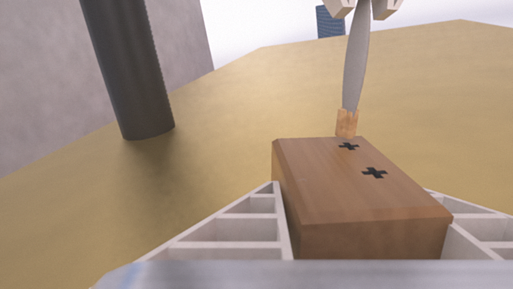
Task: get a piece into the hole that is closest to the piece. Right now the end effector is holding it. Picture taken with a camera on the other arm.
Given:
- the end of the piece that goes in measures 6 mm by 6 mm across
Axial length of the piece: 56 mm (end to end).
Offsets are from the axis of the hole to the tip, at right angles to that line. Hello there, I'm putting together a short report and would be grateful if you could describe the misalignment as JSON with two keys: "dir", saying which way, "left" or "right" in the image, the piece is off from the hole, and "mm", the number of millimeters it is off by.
{"dir": "left", "mm": 1.4}

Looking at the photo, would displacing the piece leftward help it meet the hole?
No

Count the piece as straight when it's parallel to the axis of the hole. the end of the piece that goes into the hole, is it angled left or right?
left

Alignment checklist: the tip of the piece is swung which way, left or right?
left

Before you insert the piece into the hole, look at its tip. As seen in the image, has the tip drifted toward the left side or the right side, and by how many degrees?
The left side, 2 degrees

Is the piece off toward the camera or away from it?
away
